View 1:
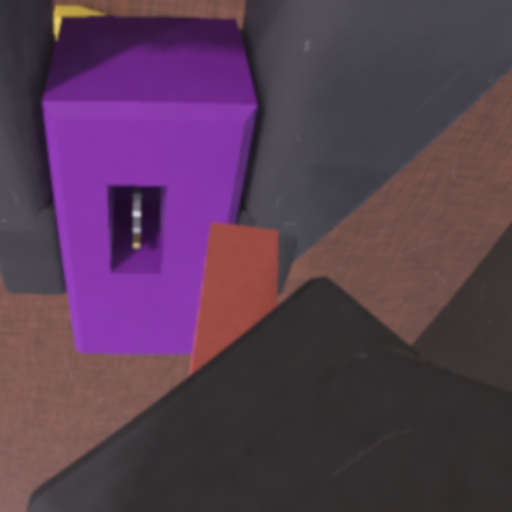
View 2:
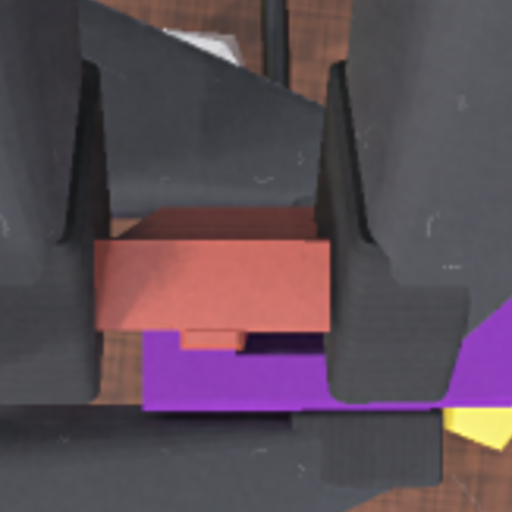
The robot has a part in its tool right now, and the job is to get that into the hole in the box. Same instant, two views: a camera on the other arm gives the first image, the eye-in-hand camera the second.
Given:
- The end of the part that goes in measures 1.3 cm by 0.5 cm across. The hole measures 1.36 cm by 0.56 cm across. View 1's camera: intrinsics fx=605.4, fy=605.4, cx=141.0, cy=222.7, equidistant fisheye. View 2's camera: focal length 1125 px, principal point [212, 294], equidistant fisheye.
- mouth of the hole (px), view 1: [136, 233]
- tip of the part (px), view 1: [233, 282]
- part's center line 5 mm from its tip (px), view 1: [229, 330]
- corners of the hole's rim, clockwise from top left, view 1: [106, 185], [167, 185], [161, 274], [110, 273]
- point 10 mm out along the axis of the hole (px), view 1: [135, 317]
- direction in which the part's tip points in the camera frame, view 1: [0.16, -0.67, 0.73]
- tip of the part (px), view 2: [239, 236]
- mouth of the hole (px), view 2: [307, 325]
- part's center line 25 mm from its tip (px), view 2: [213, 280]
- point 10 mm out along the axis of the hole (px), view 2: [318, 329]
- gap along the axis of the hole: 11 mm
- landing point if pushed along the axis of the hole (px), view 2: [234, 242]
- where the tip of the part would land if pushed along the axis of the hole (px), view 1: [221, 186]
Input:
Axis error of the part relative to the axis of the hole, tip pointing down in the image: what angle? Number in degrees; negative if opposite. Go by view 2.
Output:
-9
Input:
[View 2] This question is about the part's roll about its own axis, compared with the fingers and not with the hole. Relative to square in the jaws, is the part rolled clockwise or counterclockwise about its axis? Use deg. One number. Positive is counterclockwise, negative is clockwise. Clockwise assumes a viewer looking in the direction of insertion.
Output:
0
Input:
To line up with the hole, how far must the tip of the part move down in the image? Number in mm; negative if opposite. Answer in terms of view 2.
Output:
8
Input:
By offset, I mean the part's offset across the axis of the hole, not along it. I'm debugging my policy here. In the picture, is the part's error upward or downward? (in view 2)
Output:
Upward
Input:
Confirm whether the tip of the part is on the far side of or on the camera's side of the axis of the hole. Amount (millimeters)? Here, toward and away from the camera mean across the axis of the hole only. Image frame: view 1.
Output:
camera's side, 6 mm
